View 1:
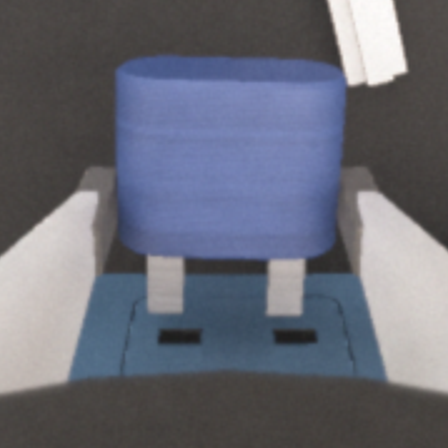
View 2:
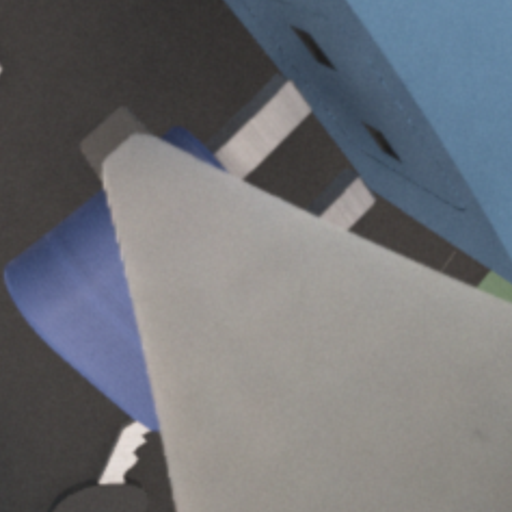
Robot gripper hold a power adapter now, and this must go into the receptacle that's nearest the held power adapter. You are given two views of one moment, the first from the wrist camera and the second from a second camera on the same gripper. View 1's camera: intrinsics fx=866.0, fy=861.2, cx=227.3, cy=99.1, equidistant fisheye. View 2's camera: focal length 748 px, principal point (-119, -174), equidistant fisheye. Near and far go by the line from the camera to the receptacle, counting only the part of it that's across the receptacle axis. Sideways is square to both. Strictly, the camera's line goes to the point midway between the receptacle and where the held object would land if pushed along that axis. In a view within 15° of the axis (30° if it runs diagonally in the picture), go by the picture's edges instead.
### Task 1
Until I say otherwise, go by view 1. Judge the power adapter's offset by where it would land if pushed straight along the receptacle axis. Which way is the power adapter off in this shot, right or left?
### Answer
It's off to the left.
